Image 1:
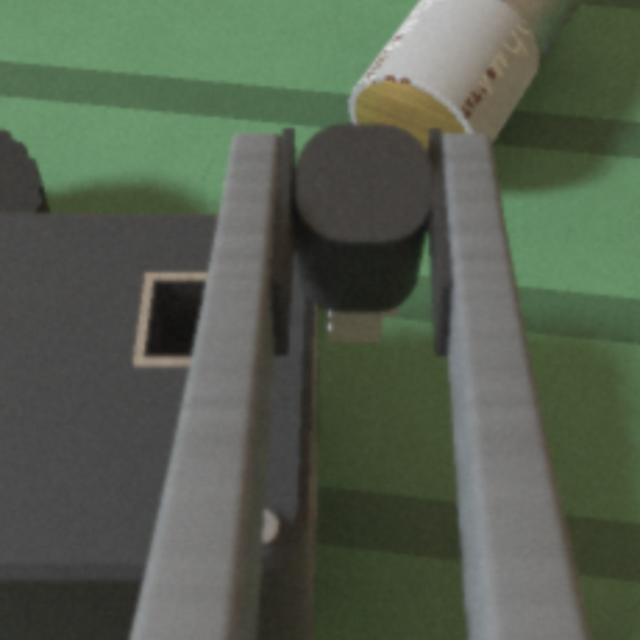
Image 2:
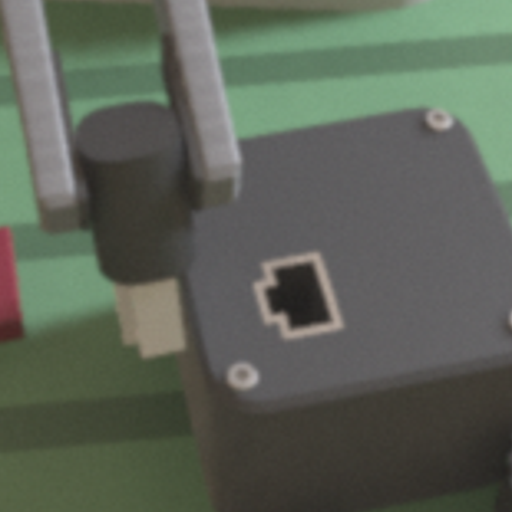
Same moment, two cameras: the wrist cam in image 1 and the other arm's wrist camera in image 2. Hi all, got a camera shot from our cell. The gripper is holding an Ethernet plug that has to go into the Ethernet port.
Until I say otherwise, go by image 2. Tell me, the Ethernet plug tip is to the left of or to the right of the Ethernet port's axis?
left
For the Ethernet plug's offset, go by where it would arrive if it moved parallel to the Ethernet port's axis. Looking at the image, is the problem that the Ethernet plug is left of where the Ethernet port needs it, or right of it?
It's left of it.
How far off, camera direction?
7 mm too close to the camera.
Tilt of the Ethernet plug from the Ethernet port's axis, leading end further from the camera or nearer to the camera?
nearer
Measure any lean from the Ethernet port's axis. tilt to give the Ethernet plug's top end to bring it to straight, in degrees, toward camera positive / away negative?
+14°
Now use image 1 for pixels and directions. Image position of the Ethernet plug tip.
(354, 299)
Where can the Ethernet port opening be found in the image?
(175, 318)
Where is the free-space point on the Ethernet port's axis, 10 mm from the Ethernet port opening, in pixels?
(168, 274)
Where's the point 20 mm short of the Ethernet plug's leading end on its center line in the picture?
(359, 243)
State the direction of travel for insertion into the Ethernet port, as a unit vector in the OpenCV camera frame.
[-0.01, 0.67, 0.74]
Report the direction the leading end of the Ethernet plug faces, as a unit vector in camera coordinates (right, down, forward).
[-0.03, 0.45, 0.89]
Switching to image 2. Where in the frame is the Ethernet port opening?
(302, 295)
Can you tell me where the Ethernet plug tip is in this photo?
(157, 328)
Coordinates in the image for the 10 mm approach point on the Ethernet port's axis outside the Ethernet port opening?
(303, 258)
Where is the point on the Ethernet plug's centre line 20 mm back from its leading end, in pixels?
(142, 228)
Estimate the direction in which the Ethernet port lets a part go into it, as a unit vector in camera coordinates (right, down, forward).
[0.04, 0.68, 0.73]
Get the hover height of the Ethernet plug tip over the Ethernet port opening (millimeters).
2
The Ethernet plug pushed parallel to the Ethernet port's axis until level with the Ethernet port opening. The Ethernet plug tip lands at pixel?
(158, 334)
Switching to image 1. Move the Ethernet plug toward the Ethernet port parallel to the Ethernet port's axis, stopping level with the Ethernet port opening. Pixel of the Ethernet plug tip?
(354, 306)
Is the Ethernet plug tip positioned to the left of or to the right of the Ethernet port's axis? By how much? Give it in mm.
24 mm right
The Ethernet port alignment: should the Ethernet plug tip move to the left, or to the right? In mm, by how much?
24 mm left
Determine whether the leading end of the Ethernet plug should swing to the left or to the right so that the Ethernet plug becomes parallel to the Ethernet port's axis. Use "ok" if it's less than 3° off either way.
ok
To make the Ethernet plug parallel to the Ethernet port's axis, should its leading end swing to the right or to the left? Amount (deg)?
1° left
